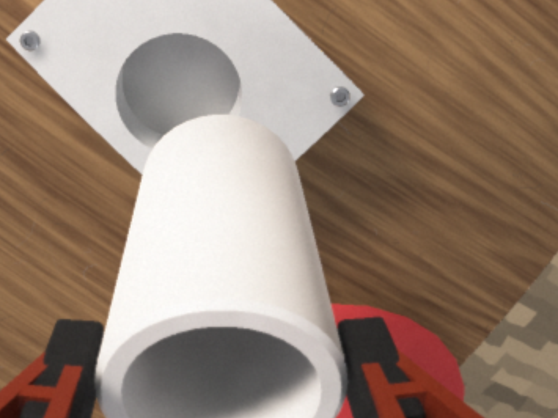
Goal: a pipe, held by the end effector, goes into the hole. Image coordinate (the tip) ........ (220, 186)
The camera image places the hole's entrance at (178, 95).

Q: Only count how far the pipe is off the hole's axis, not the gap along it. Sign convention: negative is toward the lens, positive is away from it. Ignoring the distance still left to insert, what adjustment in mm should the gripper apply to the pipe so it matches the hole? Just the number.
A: -11.1
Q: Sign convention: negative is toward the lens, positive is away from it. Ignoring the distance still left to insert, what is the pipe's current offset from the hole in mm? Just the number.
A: 11.1
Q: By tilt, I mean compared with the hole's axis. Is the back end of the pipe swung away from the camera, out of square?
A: Yes
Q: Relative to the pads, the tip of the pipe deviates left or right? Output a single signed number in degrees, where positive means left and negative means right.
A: -1
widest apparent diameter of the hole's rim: 127 px
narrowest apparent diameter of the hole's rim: 121 px
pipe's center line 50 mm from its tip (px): (221, 309)
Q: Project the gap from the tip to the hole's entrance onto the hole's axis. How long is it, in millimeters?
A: Can't tell exactly when looking along the axis: probably 25 to 47 mm. A side view would help.
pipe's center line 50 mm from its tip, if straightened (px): (225, 290)
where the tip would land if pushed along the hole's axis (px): (218, 132)
